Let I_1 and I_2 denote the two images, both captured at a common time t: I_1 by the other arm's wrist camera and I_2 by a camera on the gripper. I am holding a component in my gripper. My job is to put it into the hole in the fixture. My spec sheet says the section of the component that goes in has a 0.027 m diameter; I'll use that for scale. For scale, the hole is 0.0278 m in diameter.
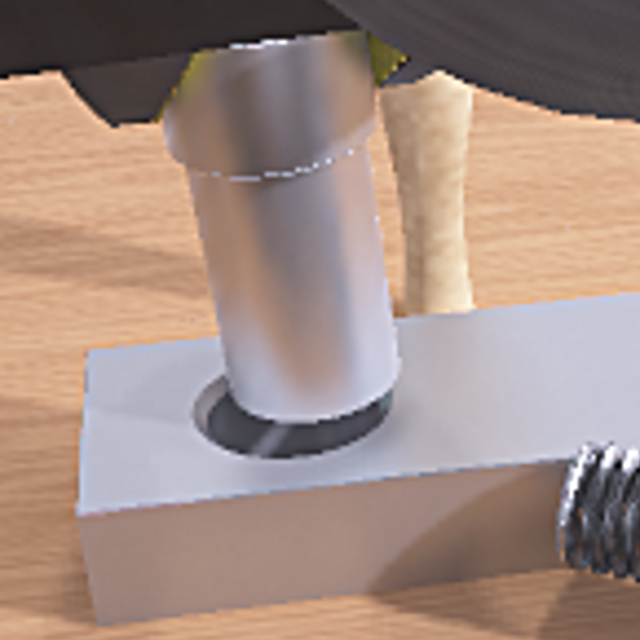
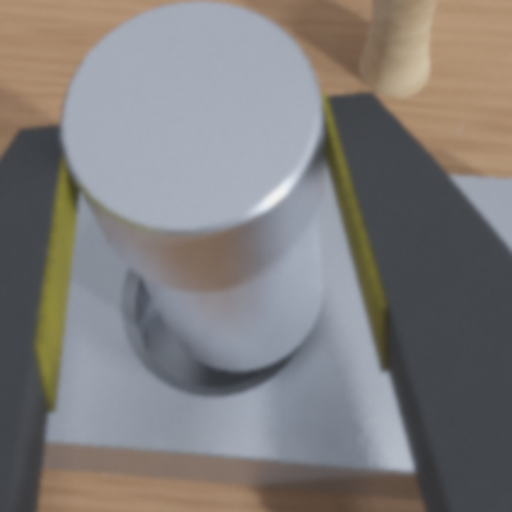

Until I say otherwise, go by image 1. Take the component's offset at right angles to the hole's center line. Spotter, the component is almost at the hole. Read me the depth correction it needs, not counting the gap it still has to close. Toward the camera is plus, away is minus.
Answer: +0.8 mm
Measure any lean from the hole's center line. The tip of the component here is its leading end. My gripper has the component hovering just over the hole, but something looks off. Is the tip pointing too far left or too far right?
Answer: Too far right.
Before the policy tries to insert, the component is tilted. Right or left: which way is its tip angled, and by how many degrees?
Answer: Right, 3 degrees
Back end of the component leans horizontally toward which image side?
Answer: Left
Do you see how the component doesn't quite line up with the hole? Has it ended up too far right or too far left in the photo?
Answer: It's ended up too far right.
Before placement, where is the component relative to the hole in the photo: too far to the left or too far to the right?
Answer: It's too far to the right.
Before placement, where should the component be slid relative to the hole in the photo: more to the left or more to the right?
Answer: It should be slid more to the left.
